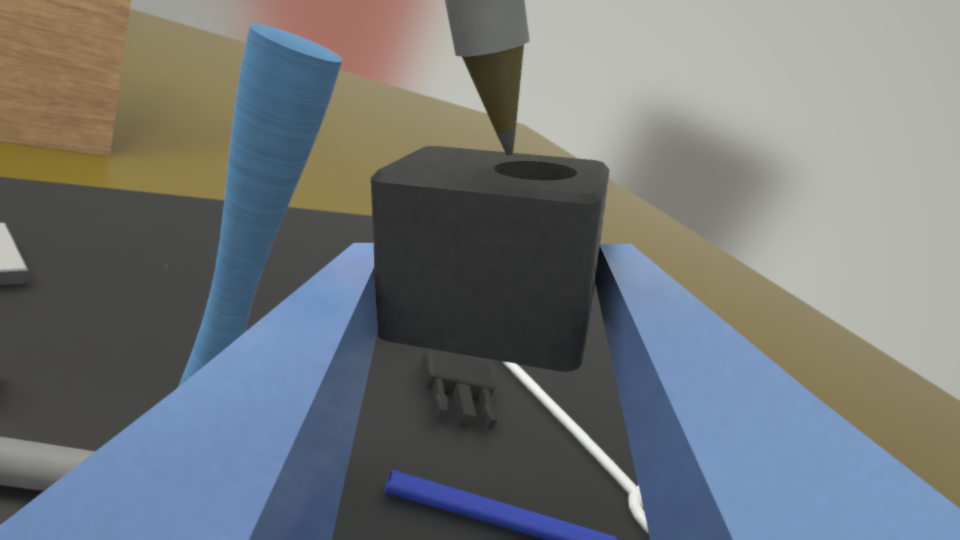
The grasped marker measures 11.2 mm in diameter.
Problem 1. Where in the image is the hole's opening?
[535, 170]
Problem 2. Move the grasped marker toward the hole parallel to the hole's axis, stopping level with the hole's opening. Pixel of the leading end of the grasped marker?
[508, 169]
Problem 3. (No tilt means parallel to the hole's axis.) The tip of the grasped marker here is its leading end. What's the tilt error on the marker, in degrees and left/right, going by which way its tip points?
12° right
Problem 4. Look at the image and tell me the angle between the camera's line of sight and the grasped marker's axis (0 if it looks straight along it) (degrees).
72 degrees
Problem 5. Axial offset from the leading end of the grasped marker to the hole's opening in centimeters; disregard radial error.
0.25 cm
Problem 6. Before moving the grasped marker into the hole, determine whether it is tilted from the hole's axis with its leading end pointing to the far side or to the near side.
Far side
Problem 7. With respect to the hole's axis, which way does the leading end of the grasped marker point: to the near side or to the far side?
Far side
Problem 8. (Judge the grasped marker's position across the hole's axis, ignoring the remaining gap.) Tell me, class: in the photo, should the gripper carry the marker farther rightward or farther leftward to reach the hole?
It should carry it farther rightward.
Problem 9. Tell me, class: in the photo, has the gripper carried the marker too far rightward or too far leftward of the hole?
It has carried it too far leftward.
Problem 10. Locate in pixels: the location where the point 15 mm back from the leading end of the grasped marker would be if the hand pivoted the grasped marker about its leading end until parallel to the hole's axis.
[515, 55]
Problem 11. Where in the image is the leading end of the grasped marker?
[509, 154]
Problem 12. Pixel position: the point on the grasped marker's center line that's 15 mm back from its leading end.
[494, 58]
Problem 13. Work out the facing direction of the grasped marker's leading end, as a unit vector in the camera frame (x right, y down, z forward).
[0.18, 0.86, 0.48]
